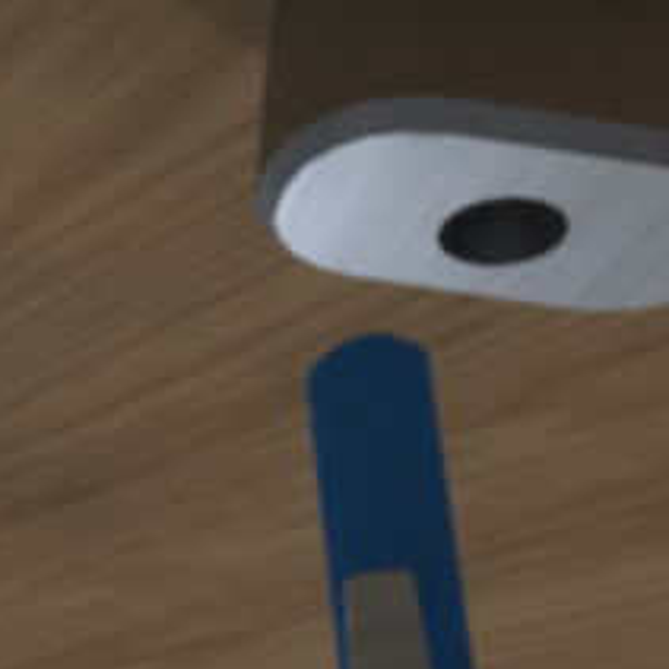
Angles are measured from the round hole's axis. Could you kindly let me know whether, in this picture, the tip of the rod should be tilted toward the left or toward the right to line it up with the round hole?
The tip should be tilted toward the right.

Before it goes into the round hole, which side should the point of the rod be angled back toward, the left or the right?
It should be angled back toward the right.

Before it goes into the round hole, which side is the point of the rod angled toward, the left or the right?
It's angled toward the left.

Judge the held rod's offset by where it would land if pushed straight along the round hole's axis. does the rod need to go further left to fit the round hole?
no

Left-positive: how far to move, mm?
-9.2 mm

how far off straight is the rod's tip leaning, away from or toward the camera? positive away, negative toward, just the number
+5°

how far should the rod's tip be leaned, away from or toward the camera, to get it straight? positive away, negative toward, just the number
-5°

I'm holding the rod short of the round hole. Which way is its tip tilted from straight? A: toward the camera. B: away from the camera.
B
